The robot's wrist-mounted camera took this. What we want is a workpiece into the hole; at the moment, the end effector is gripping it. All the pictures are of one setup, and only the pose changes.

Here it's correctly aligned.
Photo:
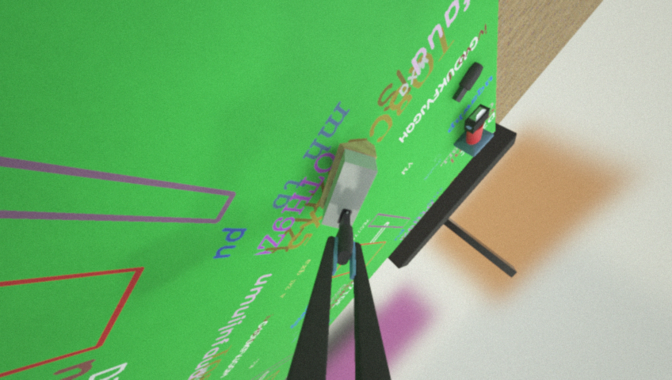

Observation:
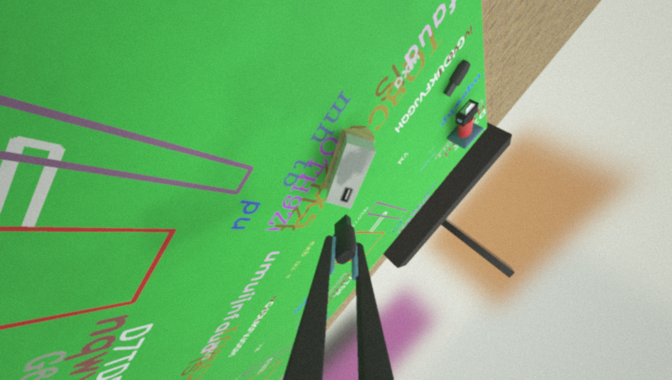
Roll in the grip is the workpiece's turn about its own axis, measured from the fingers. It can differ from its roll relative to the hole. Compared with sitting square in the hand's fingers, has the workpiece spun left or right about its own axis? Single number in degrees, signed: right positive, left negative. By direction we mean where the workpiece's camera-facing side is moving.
24.9

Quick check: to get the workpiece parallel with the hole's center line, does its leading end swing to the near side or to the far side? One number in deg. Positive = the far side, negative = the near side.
-1.4

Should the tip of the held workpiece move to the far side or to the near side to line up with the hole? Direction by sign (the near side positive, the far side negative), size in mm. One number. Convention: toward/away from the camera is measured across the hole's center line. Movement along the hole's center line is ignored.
1.1

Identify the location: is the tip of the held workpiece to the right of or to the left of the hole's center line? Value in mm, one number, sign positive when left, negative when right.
2.7

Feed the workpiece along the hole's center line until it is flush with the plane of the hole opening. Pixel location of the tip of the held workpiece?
x=342, y=195

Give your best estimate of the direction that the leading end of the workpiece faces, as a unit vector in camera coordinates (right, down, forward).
[-0.04, -0.54, 0.84]

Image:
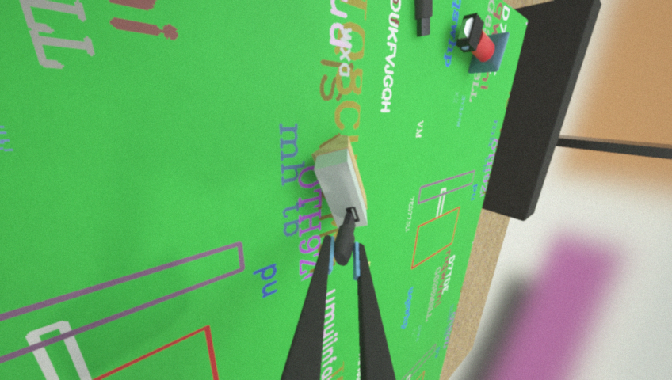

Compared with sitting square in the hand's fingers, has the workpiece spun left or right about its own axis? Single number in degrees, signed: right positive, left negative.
-32.0

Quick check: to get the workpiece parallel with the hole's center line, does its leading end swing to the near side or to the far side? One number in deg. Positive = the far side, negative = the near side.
2.9

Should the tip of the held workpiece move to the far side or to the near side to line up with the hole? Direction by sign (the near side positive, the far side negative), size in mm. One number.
0.6

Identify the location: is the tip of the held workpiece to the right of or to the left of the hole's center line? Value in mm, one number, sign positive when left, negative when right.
1.4

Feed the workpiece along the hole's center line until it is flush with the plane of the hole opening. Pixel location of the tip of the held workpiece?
x=350, y=215

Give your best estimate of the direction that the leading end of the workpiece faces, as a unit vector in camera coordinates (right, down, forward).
[0.23, -0.62, 0.75]

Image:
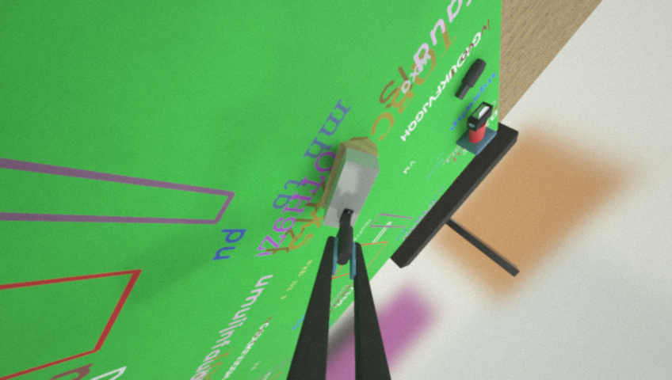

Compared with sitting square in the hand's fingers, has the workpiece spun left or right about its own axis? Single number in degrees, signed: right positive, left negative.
-0.3

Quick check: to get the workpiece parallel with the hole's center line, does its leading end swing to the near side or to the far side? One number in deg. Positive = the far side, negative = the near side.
1.6

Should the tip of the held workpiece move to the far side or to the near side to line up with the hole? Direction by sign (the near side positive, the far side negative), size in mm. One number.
1.7

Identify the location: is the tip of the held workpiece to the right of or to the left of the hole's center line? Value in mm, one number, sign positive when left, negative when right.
0.7

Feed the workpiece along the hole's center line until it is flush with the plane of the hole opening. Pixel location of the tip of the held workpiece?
x=345, y=218

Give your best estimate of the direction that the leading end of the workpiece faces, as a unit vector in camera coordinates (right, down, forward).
[0.06, -0.60, 0.80]

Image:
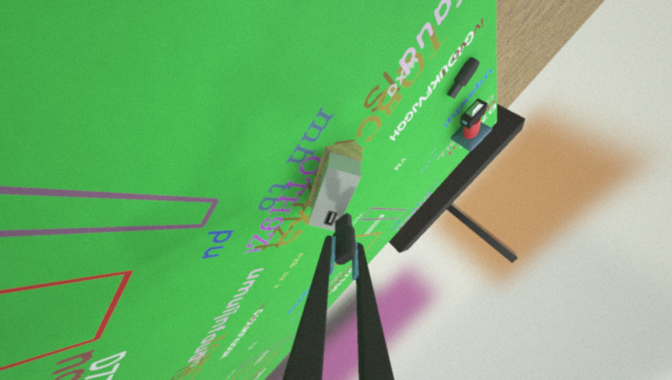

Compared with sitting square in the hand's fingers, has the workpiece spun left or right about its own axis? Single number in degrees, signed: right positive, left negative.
25.8

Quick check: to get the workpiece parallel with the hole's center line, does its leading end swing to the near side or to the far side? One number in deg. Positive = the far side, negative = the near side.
0.4

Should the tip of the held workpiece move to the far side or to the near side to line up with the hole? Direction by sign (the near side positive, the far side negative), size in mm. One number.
-5.3

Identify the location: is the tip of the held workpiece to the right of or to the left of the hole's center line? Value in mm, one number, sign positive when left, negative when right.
-8.6

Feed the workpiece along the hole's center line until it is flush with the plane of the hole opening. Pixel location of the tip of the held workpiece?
x=343, y=214

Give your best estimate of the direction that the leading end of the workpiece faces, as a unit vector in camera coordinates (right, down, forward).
[0.00, -0.64, 0.77]

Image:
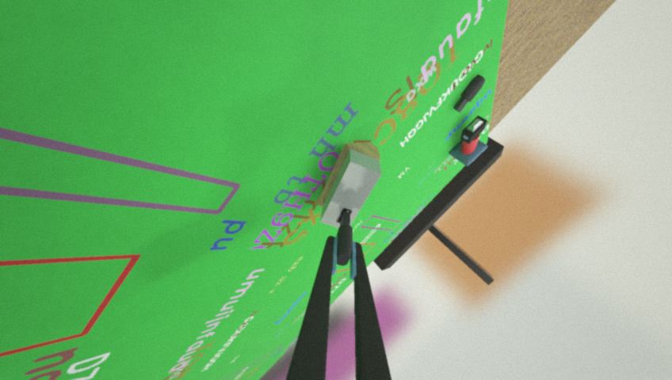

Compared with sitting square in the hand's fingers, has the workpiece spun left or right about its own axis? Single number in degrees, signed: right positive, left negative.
-5.7

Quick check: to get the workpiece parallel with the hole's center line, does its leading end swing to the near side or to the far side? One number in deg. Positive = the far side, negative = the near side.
7.1

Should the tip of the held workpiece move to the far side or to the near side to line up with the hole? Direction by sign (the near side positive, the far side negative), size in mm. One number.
-2.8

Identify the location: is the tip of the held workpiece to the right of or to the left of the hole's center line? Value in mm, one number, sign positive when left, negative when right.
-0.8

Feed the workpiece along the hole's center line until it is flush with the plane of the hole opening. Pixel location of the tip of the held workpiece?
x=345, y=213

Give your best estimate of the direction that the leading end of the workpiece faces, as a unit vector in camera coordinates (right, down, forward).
[0.07, -0.67, 0.74]

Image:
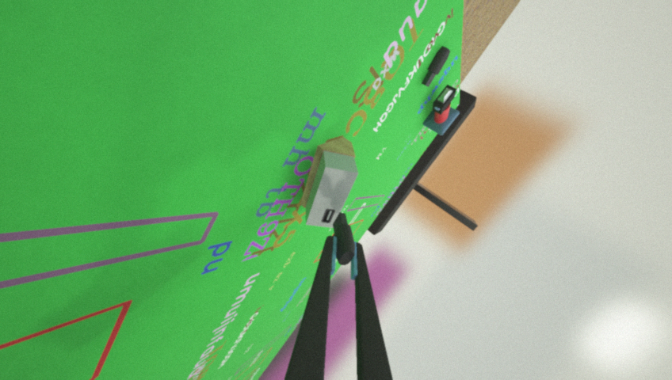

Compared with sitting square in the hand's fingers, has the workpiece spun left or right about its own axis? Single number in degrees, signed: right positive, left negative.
6.4

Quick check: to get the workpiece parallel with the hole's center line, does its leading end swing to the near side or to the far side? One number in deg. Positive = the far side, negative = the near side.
-3.6

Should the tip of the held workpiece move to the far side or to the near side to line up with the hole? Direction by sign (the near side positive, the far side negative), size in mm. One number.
-3.8

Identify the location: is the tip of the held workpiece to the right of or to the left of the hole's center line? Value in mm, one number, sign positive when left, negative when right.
-7.2

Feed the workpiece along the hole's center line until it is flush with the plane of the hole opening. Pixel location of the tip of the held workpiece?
x=337, y=211

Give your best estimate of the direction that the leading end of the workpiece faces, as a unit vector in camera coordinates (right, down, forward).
[-0.12, -0.61, 0.78]

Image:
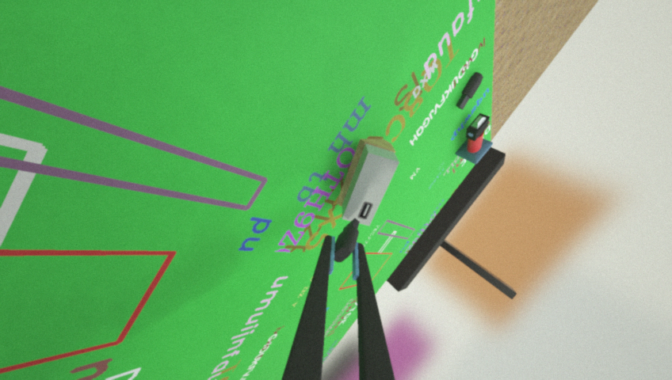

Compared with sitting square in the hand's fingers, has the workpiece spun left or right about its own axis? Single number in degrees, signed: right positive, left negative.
22.0

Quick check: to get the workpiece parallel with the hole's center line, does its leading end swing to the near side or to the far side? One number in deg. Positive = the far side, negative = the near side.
-6.2

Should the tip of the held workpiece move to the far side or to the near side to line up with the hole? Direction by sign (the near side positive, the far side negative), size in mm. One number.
4.4

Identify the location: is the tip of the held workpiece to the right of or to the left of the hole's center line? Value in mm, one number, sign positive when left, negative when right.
10.5

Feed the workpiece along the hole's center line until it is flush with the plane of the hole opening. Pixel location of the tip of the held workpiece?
x=351, y=217

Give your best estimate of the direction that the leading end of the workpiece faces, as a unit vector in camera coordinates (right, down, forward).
[0.23, -0.41, 0.88]
